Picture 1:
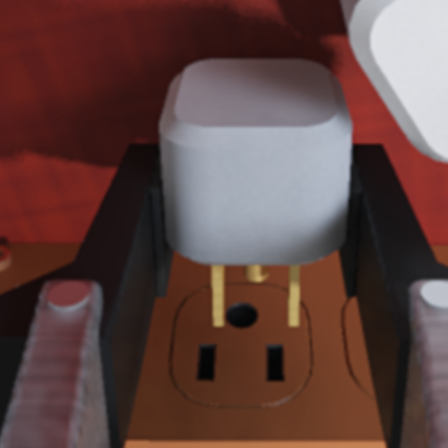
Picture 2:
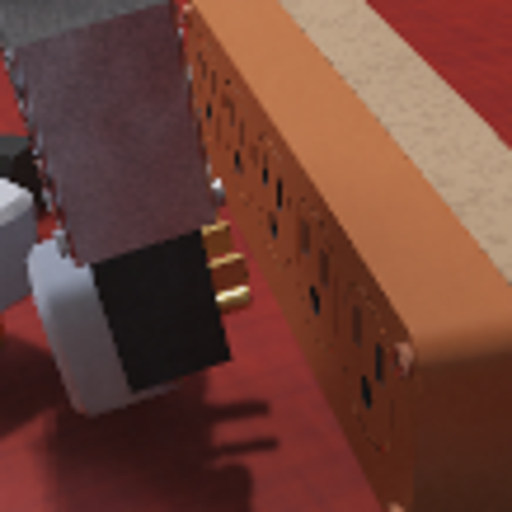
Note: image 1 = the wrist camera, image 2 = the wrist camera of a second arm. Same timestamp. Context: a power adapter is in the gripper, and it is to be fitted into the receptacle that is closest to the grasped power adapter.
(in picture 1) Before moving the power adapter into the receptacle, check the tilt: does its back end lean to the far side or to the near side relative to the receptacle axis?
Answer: Far side

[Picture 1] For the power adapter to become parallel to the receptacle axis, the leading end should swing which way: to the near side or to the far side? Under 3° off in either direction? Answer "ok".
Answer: Far side
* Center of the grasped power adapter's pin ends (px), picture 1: (256, 296)
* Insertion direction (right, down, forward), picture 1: [-0.01, 0.85, 0.53]
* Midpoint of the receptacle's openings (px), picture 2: (315, 276)
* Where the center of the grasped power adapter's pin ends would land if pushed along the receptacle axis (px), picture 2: (311, 261)
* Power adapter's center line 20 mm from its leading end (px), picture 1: (256, 199)
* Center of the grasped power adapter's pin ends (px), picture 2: (243, 272)

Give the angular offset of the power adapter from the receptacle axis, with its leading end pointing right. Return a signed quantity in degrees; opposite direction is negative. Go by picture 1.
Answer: 0

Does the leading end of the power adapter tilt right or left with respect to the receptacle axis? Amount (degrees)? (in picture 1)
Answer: 0°

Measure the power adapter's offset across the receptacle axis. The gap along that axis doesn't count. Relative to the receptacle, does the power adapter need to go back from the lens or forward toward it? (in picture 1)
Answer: Back from the lens, 2 mm.
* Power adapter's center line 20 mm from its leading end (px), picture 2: (147, 302)
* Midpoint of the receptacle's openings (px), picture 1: (241, 339)
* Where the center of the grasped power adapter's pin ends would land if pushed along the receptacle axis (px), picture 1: (255, 347)
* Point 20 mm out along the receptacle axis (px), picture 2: (217, 292)
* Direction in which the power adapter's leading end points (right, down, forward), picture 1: [0.00, 0.92, 0.39]
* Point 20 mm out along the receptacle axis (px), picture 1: (240, 264)

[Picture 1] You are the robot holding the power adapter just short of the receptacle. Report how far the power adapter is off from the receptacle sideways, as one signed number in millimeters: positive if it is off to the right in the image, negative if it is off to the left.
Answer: +3 mm
